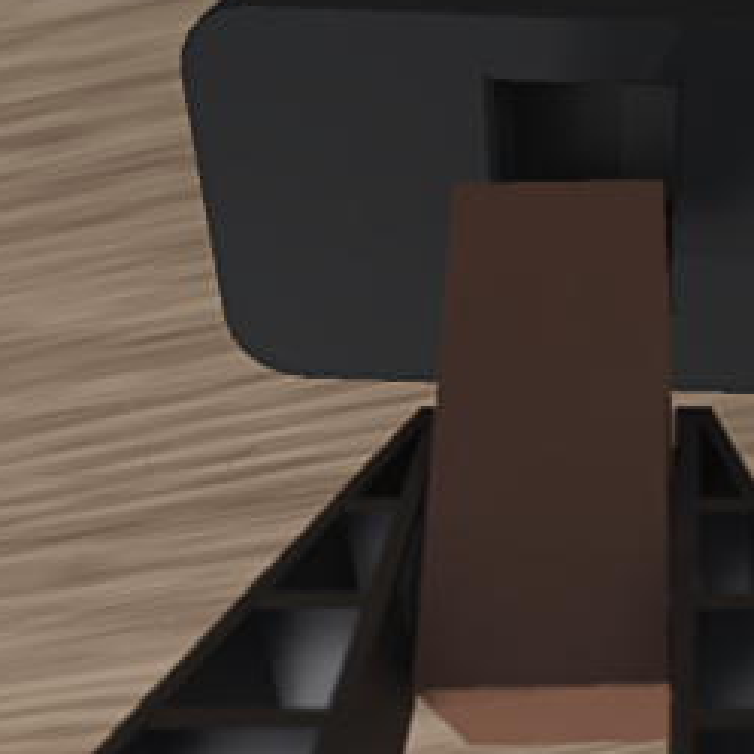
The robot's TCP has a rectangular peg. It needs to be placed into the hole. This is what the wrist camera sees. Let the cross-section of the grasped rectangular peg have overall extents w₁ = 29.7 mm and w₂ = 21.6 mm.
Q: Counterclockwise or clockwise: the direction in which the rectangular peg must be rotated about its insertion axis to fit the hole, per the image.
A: clockwise
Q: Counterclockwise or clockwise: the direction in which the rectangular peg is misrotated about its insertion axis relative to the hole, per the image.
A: counterclockwise
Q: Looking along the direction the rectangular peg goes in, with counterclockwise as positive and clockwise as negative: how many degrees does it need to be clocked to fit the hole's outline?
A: -3°
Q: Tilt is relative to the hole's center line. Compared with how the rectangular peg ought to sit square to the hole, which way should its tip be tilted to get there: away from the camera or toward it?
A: Away from the camera
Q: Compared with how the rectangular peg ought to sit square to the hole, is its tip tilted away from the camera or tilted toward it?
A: Toward it
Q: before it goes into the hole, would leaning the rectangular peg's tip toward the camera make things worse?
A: yes
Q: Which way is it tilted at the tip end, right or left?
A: left
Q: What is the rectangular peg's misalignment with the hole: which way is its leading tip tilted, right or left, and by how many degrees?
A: Left, 8 degrees
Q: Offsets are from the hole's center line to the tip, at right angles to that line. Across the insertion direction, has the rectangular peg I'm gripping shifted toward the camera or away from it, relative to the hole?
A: It has shifted toward the camera.
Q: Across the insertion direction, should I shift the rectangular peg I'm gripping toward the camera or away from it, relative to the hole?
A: I should shift it away from the camera.
